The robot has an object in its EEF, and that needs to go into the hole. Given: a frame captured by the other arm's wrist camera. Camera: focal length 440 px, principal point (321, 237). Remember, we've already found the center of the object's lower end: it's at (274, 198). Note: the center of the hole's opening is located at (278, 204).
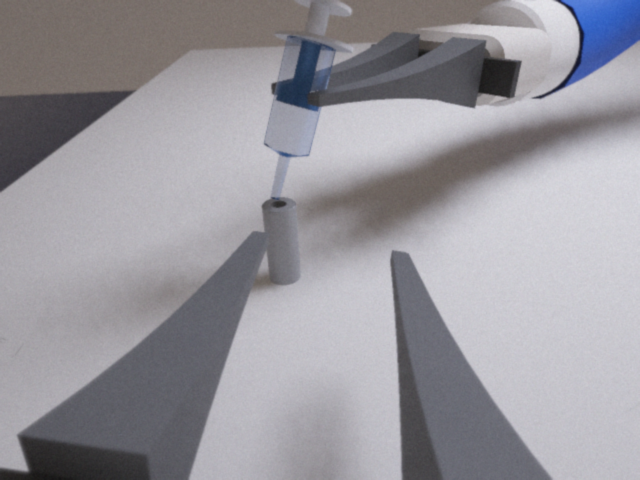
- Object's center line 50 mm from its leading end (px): (300, 91)
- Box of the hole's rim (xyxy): [270, 200, 286, 207]
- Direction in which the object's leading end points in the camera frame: [-0.26, 0.92, 0.29]
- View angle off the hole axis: 64°
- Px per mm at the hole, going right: 2.1
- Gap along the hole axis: 3.1 mm
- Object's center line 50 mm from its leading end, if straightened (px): (264, 90)
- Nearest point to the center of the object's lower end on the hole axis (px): (278, 198)
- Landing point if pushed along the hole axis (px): (275, 204)
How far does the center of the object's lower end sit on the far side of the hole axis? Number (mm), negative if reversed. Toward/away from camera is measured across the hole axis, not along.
0.4
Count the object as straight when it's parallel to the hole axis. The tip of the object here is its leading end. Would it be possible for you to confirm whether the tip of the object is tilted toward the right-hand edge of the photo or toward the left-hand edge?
It is tilted toward the left-hand edge.
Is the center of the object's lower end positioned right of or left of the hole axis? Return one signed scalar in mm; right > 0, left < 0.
-1.6
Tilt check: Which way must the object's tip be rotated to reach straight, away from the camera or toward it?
The tip must be rotated 12° away from the camera.
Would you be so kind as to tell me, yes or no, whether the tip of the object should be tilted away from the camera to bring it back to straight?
Yes
